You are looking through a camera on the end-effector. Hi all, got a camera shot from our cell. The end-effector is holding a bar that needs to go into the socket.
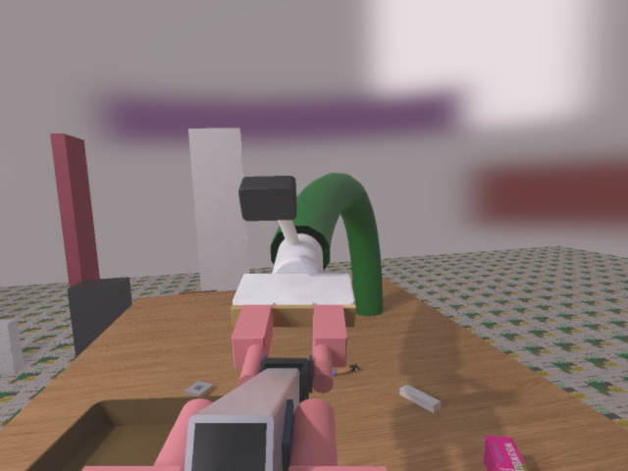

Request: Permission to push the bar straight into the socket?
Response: Yes. It's lined up and straight, so guide it straight in.
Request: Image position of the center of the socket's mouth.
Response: (283, 385)
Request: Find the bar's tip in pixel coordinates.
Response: (282, 387)
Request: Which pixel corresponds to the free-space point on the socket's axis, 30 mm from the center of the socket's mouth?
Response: (278, 392)
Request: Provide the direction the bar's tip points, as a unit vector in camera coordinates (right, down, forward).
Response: [0.01, 0.27, 0.96]
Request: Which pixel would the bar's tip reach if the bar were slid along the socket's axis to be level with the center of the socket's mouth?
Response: (283, 384)
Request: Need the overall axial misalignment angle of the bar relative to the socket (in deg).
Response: 0 degrees
